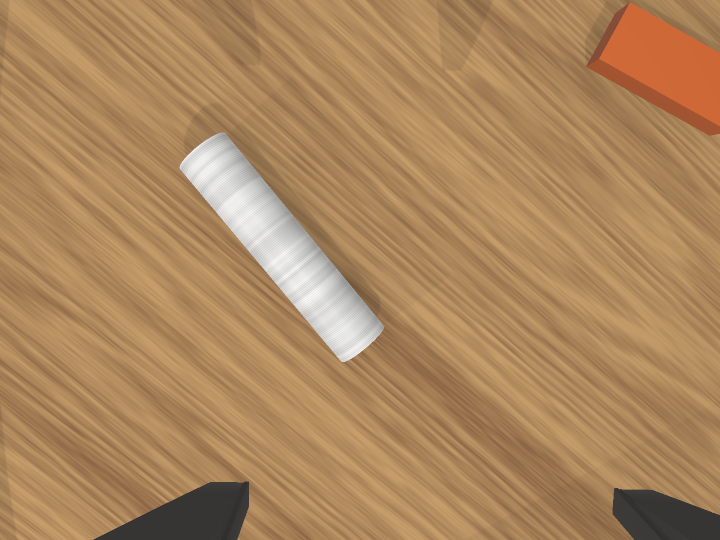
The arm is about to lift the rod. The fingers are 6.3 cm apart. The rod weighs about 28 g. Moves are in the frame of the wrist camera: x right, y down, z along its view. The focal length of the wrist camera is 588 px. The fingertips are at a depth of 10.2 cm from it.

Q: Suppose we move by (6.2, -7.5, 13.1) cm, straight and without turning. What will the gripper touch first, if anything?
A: The table

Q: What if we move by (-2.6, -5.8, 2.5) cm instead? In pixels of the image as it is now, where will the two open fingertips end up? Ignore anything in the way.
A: (150, 178) and (443, 185)

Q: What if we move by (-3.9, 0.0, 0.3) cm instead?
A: (35, 487) and (389, 493)

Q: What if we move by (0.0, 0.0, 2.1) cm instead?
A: (268, 455) and (568, 460)

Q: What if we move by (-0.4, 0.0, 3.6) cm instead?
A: (262, 435) and (531, 440)

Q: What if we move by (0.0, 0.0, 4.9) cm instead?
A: (285, 421) and (530, 425)

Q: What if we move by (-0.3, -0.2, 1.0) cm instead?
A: (240, 464) and (572, 471)
